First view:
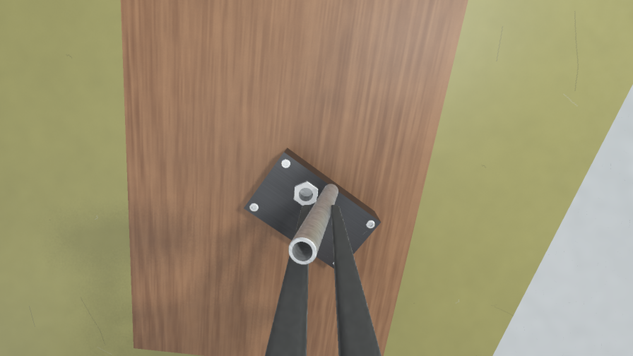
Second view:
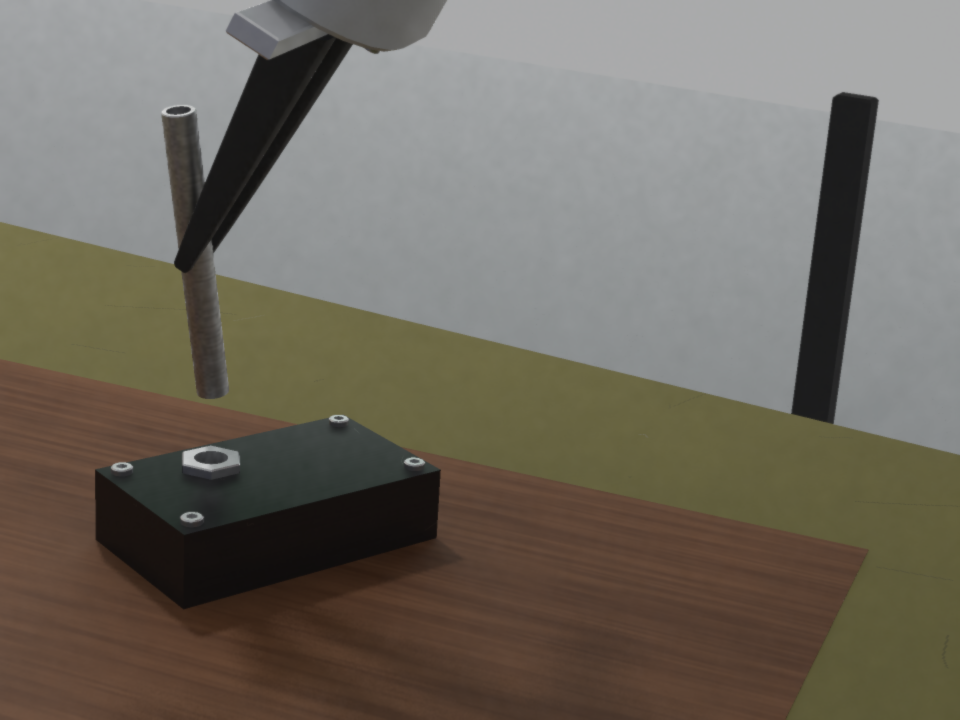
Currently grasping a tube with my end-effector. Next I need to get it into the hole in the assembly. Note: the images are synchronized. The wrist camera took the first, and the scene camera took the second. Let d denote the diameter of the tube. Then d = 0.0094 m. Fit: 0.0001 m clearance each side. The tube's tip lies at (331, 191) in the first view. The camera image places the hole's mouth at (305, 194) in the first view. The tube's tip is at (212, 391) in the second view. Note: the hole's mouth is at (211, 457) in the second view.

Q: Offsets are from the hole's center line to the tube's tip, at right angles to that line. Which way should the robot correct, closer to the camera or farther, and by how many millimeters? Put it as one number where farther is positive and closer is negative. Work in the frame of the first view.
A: +6 mm
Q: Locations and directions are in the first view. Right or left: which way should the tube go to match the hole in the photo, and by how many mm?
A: Left, 17 mm
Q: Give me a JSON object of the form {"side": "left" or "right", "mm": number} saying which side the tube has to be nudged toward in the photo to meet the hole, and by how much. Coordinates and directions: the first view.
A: {"side": "left", "mm": 17}
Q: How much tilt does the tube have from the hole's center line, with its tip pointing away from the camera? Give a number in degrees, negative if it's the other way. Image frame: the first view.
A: 4
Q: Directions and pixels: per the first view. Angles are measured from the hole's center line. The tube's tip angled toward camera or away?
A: away
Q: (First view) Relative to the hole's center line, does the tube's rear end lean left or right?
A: left
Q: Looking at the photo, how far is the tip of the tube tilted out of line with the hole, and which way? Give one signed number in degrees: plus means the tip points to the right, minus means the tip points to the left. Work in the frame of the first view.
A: 9°
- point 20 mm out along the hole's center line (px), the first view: (304, 204)
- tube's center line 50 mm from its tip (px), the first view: (319, 216)
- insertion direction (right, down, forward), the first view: [0.00, -0.24, 0.97]
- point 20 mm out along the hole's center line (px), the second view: (211, 391)
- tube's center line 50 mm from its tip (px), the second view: (193, 233)
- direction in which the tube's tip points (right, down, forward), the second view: [0.04, 0.89, 0.46]
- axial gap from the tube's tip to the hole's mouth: 13 mm
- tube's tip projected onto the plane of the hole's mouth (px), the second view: (212, 433)
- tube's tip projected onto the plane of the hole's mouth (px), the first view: (329, 185)
